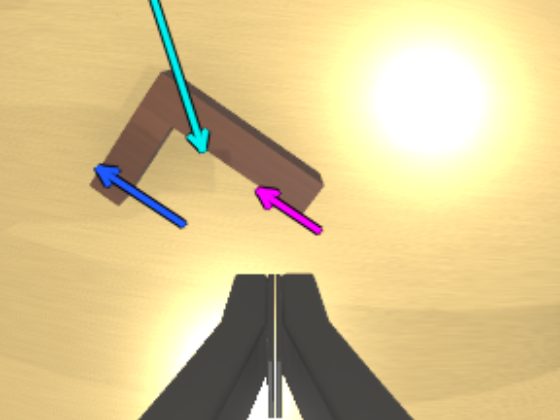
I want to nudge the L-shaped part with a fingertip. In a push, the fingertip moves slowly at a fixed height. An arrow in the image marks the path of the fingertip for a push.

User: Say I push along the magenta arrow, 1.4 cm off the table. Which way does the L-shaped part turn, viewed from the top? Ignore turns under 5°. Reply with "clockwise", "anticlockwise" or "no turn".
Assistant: no turn
